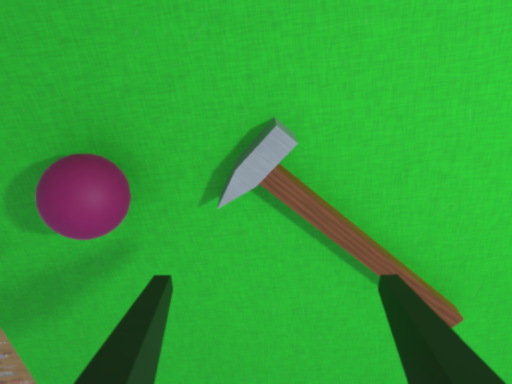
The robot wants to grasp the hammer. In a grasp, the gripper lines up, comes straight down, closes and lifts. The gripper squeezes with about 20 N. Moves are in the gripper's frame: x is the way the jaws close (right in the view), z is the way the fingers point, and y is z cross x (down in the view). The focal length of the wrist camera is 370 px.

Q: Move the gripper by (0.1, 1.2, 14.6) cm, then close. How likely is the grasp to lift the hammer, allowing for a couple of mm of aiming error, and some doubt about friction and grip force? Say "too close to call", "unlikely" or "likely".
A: too close to call

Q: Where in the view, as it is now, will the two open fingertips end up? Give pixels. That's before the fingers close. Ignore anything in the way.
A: (211, 164) and (320, 164)
